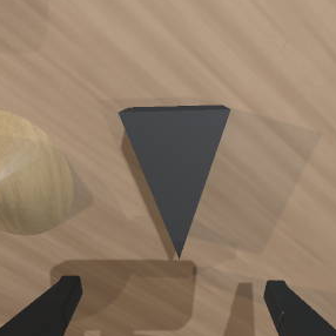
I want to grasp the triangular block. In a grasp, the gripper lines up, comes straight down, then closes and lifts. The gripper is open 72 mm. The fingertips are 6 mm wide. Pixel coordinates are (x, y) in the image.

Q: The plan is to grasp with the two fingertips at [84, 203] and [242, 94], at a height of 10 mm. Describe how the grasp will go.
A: It's held firmly, and lifts cleanly.
